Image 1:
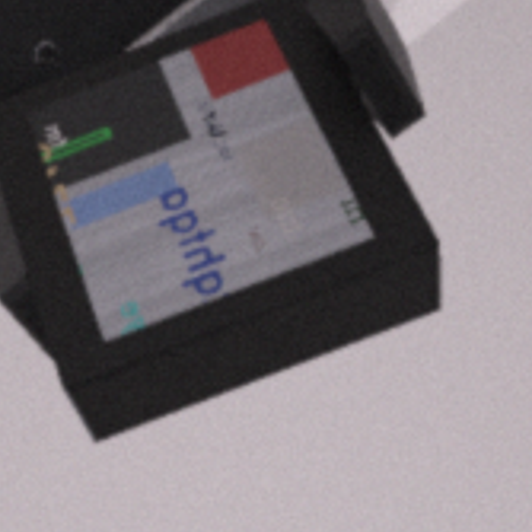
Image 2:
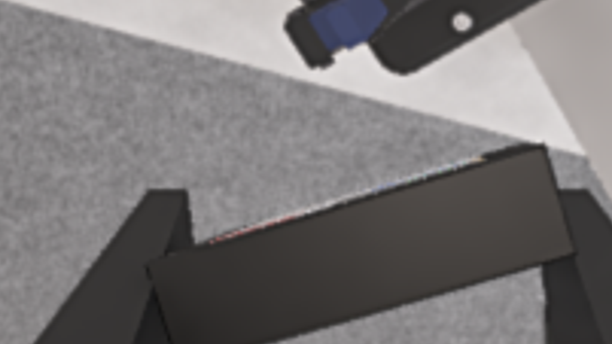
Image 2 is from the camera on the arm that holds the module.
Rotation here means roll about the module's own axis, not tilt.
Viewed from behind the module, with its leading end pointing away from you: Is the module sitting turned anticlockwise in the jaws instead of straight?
Yes
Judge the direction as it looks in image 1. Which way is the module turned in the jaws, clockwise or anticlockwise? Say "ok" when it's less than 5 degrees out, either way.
Clockwise
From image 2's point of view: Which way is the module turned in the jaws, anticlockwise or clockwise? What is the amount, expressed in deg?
Anticlockwise, 17 degrees
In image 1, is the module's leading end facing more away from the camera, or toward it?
Toward
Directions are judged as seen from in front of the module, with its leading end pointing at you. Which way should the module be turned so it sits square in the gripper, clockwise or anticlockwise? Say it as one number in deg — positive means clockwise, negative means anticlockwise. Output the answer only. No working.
-17
